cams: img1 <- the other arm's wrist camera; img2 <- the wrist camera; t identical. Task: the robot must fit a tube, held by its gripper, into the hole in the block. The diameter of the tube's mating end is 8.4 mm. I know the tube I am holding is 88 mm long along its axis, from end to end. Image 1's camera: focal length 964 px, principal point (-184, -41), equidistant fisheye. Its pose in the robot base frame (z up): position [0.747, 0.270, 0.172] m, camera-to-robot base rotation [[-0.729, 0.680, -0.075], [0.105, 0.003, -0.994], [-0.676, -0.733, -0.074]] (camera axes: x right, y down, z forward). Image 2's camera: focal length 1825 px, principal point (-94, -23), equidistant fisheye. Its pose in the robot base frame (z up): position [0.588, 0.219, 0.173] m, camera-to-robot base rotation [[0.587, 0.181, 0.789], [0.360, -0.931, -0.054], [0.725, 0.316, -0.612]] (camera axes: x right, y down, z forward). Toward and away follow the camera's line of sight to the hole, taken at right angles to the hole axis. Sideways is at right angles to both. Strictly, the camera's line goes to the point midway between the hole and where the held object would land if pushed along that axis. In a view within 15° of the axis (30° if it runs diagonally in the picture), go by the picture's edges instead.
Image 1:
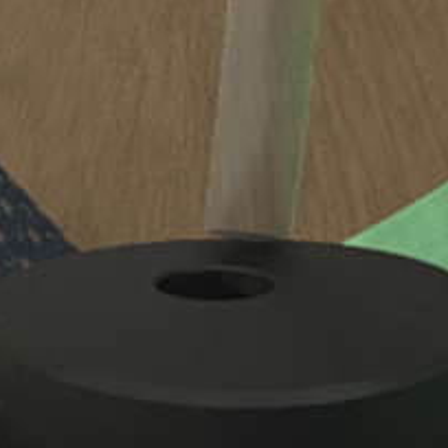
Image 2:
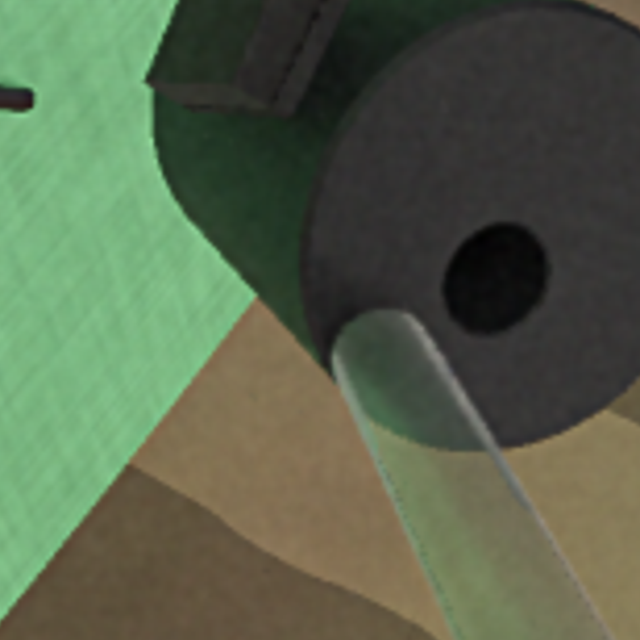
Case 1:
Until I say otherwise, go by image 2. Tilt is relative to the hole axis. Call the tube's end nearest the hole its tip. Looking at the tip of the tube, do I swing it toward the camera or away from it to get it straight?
Toward
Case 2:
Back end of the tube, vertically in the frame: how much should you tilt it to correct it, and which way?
6°, up
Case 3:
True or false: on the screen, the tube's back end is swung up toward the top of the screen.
False
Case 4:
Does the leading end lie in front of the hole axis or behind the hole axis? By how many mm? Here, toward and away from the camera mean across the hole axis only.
in front, 5 mm
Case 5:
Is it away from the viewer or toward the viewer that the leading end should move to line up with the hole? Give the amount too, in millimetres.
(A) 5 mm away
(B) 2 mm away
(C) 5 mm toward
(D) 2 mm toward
A
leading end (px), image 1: (246, 235)
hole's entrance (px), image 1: (215, 282)
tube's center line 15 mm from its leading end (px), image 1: (266, 71)
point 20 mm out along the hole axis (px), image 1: (220, 30)
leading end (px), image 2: (379, 352)
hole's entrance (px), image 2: (497, 280)
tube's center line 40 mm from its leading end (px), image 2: (499, 579)
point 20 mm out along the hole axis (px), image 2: (606, 366)
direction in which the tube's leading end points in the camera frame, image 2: [0.05, -0.16, 0.99]
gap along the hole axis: 1 mm
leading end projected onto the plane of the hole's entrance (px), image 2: (374, 348)
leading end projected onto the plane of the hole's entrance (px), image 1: (245, 247)
